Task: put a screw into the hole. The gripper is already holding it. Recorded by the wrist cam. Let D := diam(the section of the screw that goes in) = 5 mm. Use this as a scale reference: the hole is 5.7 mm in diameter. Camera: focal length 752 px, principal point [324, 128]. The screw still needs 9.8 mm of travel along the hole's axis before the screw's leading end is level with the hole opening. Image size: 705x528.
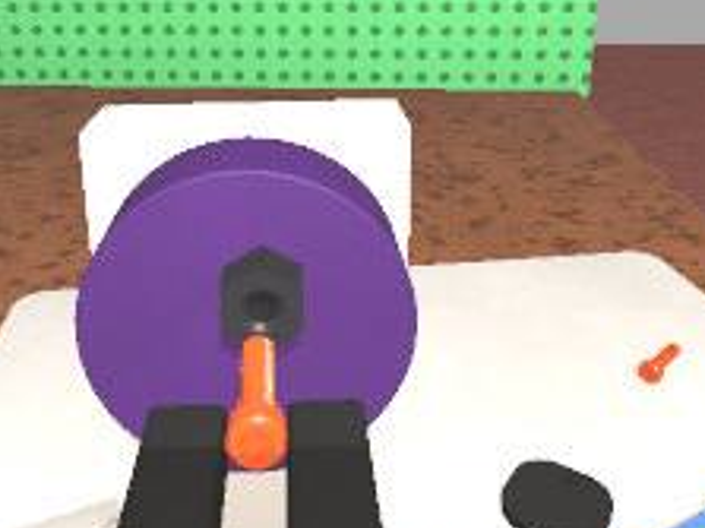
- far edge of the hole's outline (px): [260, 326]
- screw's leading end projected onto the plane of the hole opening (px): [260, 316]
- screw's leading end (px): [258, 349]
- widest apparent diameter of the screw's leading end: 32 px
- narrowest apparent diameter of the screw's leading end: 28 px
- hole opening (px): [261, 311]
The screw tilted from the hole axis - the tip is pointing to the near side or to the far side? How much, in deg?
2° to the far side
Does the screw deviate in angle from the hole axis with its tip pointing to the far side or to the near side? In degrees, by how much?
2° to the far side
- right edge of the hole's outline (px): [278, 311]
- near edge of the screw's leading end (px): [259, 335]
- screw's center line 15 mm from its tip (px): [257, 409]
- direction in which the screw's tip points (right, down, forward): [-0.08, -0.24, 0.97]
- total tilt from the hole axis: 2°
